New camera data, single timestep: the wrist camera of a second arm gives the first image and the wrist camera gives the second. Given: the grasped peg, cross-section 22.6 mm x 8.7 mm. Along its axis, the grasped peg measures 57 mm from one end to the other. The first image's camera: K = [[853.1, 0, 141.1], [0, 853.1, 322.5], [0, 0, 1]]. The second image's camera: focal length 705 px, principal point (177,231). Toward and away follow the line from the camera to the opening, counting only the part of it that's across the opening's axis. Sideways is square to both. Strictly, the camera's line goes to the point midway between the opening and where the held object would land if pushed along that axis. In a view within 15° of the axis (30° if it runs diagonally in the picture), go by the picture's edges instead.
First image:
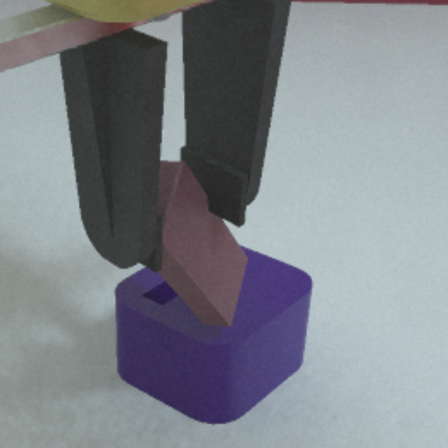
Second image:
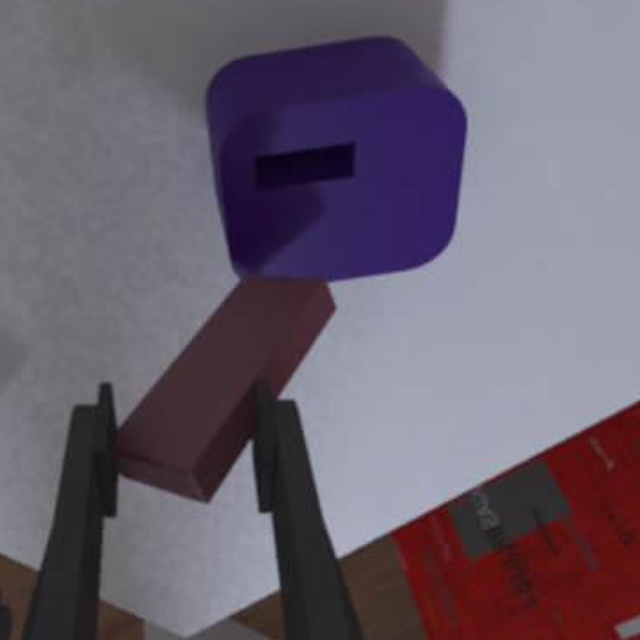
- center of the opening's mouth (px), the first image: (174,286)
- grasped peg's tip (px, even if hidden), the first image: (226,291)
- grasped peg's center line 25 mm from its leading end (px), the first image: (199,255)
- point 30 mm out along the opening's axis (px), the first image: (176,204)
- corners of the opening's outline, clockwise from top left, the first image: (141,295), (185,268), (207,277), (162,305)
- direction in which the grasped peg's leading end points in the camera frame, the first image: [0.39, 0.37, 0.84]
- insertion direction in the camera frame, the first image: [0.01, 0.83, 0.56]
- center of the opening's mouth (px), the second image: (304,167)
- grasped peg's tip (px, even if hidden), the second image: (290,289)
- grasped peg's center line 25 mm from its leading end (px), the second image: (237,360)
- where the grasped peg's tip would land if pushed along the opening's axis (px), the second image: (281,259)
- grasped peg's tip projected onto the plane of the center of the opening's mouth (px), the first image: (225,323)
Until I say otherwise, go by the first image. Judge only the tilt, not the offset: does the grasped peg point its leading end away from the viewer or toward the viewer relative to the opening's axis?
away
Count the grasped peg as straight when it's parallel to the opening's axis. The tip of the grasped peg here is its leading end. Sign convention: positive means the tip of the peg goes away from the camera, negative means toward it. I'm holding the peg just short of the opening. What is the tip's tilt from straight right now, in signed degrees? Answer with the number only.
33
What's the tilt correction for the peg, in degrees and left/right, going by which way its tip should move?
20° left
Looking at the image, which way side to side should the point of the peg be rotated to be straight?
Left
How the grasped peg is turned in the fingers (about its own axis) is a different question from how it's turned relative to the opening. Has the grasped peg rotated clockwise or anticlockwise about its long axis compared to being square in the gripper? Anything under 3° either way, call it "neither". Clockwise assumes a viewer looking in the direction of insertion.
anticlockwise
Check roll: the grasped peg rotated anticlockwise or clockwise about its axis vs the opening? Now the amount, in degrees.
18° anticlockwise
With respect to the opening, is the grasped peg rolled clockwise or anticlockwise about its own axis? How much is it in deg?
18° anticlockwise
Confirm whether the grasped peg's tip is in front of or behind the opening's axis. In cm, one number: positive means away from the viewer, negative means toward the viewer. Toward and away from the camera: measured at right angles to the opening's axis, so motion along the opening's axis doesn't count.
-2.1
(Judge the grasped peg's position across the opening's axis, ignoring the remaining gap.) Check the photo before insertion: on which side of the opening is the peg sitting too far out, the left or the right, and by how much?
The right, 16 mm
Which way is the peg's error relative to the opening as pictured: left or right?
Right
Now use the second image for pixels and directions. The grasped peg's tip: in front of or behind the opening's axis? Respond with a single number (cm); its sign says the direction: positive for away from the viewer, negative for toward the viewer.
2.3
